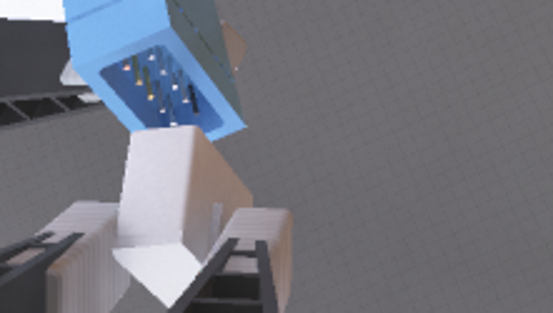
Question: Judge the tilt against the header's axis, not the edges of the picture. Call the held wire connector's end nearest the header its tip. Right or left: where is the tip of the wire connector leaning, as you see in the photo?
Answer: right

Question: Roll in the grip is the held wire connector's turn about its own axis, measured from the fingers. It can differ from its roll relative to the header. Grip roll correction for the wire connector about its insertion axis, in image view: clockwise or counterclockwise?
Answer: clockwise

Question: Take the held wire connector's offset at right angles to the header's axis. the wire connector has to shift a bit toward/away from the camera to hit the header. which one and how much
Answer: toward, 2 mm

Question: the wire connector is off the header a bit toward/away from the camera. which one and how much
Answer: away, 2 mm

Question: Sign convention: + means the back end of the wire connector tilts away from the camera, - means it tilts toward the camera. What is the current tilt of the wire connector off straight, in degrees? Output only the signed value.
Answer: +7

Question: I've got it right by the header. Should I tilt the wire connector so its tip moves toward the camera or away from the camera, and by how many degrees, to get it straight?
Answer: Tip away from the camera, 7°

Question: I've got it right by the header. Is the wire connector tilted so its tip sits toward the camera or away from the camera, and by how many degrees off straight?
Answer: Tip toward the camera, 7°

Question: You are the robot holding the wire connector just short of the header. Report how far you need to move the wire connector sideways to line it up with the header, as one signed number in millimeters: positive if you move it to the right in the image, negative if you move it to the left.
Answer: -2 mm

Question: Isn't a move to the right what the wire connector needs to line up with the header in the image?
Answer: No

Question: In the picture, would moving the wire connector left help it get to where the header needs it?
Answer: Yes
